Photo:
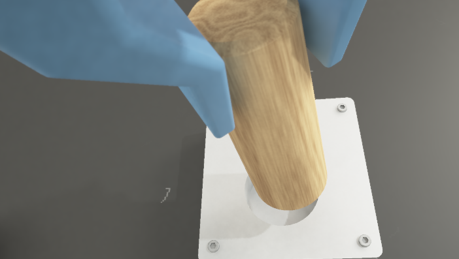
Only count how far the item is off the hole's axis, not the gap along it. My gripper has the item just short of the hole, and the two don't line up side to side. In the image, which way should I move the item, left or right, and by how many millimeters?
Left, 3.6 mm
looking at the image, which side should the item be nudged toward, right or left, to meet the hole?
left
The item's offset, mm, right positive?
3.6 mm
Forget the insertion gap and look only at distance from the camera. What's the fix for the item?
Move it away from the camera.
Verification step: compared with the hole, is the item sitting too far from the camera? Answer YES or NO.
NO
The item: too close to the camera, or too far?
Too close
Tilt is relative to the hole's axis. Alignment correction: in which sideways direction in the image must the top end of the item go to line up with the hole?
Right
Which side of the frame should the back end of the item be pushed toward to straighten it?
Right
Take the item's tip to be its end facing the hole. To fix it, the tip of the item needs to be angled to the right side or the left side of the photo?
It needs to be angled to the left side.
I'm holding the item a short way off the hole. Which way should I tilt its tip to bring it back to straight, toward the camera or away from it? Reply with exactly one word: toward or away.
away
